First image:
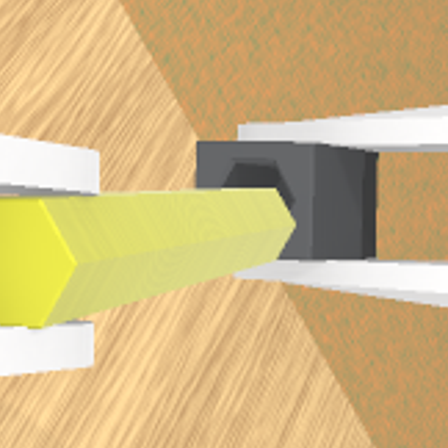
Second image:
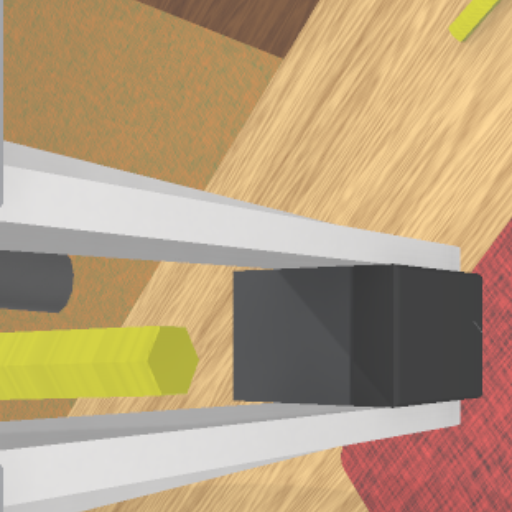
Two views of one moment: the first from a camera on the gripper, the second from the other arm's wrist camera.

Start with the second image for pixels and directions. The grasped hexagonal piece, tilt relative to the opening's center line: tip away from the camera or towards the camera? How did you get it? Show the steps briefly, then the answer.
Tip at [174, 360]
20 mm back along its center line: [46, 364]
If it were straight, that would be at [76, 358]
The difference has a component of 32.2 px towards the camera
At about 7.06 px/mm, that's 32.2 / 7.06 = 4.6 mm
Its back end leans asin(4.6 / 20) = 13° that way, so its tip points away from the camera
Answer: Away

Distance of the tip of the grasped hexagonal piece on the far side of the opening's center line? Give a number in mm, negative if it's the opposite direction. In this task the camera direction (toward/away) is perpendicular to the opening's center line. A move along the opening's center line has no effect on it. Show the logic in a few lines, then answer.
The second image: tip at [174, 360], opening at [285, 335]
The first image: tip at [255, 224], opening at [251, 200]
Let g be the gap along the axis, d the offset away from the second image's camera, and s the offset downward in the second image
s ≈ 3.4 mm
In the second image it looks 13.8 mm out along the axis: 0.71 g - 0.71 d + 0.01 s = 13.8
In the first image it looks -0.7 mm out along the axis: 0.43 g + 0.9 d - 0.05 s = -0.7
Solving: g = 12.7 mm, d = -6.7 mm
Answer: -6.7

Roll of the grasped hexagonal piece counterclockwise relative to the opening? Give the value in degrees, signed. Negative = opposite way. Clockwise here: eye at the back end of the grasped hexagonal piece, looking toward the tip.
1

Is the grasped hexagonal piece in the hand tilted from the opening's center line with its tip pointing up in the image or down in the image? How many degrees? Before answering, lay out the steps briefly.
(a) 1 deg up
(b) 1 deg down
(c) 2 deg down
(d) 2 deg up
Tip at [174, 360]
20 mm back along its center line: [46, 364]
If it were straight, that would be at [76, 358]
The difference has a component of 5.8 px down in the image
At about 7.18 px/mm, that's 5.8 / 7.18 = 0.8 mm
Its back end leans asin(0.8 / 20) = 2° that way, so its tip points up in the image
Answer: d
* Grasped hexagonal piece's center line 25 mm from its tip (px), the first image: [208, 231]
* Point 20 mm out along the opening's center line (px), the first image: [182, 195]
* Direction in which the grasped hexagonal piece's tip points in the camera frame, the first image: [0.14, -0.05, 0.99]
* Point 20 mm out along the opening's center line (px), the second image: [180, 335]
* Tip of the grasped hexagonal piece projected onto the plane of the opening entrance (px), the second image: [244, 361]
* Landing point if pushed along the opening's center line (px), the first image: [296, 225]
